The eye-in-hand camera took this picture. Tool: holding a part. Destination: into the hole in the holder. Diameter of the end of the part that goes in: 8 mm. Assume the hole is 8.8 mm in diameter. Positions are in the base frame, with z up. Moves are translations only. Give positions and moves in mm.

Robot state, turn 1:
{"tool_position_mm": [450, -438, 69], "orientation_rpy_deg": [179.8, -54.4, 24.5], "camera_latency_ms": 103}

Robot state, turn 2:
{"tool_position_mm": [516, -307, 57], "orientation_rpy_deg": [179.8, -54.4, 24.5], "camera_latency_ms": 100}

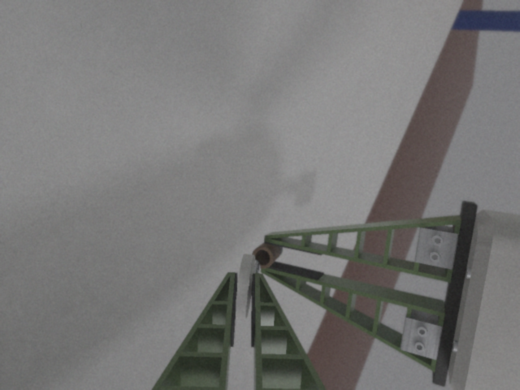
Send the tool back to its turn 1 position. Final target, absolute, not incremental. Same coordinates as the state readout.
[450, -438, 69]
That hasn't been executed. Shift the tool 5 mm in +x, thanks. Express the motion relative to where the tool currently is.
[5, 0, 0]
